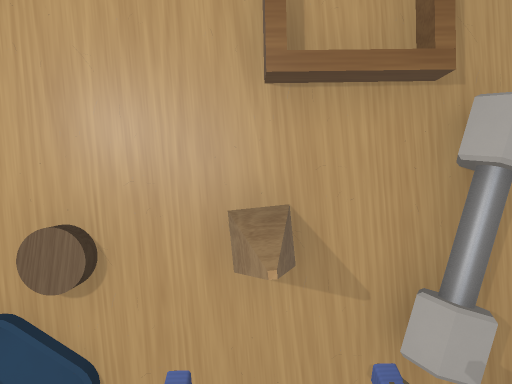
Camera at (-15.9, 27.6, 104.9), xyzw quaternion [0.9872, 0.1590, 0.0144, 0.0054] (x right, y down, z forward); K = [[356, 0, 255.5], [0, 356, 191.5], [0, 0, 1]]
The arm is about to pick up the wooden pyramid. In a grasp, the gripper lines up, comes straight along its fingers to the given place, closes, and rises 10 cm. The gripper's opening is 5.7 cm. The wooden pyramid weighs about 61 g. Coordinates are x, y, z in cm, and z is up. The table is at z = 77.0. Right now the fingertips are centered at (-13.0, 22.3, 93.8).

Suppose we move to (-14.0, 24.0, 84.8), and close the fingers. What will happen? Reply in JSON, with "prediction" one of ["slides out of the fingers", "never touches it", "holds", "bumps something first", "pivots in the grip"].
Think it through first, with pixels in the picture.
Open fingertips: (207, 258) and (307, 255)
Their height above the table: 7.8 cm
Way in: clear.
The fingers overlap it by 2.4 cm from their tips.
Width at the pads: 1.9 cm
Once gripped, the pads press on it about 10° from head-on.
Weight: about 61 g
Center of mass: (263, 244)
The pads can hold that.
Answer: {"prediction": "holds"}

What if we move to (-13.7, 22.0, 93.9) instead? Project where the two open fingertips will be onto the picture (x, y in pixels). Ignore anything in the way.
(165, 379) and (347, 373)

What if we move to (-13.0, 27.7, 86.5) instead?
(246, 203) and (354, 201)

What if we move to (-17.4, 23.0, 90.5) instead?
(105, 282) and (246, 278)

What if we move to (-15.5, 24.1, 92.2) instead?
(145, 284) and (305, 279)

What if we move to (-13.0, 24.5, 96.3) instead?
(205, 345) and (435, 337)
